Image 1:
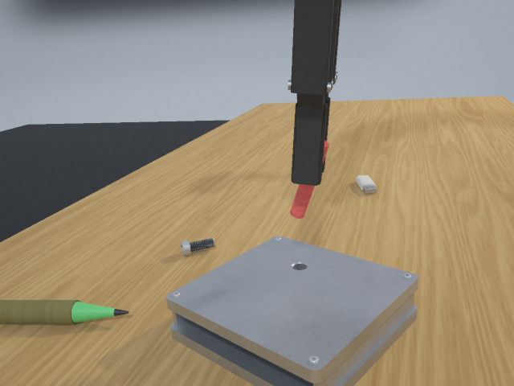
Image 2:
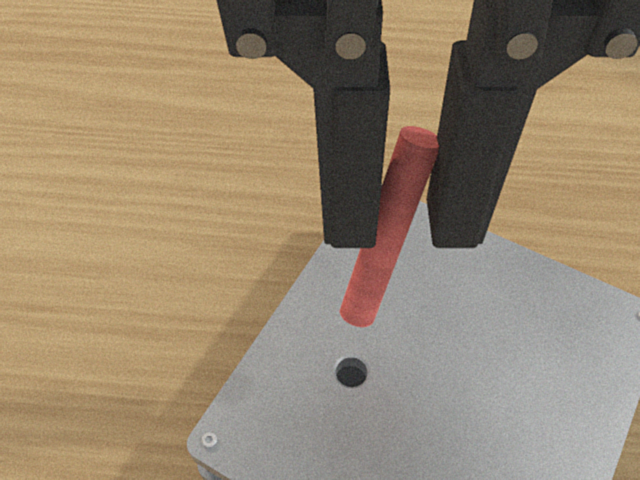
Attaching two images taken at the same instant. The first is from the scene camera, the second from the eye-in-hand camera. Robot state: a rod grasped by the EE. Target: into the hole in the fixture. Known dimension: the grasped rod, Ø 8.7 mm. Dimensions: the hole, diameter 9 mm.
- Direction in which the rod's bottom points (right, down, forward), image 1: [-0.21, 0.79, 0.58]
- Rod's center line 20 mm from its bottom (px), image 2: (380,249)
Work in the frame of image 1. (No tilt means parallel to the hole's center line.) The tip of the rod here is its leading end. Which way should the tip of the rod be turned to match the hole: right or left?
Right
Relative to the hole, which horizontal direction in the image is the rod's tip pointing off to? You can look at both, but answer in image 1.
Left
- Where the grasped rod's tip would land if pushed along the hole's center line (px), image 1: (299,266)
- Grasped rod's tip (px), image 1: (297,213)
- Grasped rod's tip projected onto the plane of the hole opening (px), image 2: (351,371)
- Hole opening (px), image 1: (299,266)
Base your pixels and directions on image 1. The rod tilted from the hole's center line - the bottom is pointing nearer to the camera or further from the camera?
Further
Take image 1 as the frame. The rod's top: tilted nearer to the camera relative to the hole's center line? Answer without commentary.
Yes
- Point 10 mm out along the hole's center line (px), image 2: (353,356)
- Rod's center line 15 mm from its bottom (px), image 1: (304,193)
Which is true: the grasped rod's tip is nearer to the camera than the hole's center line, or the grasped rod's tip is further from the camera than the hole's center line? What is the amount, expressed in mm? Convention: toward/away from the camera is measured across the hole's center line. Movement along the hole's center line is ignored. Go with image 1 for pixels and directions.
0.0 mm
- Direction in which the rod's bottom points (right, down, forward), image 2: [-0.23, 0.79, 0.57]
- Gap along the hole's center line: 33.9 mm
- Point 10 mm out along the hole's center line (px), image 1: (299,251)
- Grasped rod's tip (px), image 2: (357,314)
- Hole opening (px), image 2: (351,371)
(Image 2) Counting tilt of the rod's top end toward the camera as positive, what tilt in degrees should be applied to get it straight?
22°
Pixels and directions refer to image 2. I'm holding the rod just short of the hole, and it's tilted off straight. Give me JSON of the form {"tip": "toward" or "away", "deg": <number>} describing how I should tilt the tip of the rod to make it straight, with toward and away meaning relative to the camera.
{"tip": "away", "deg": 22}
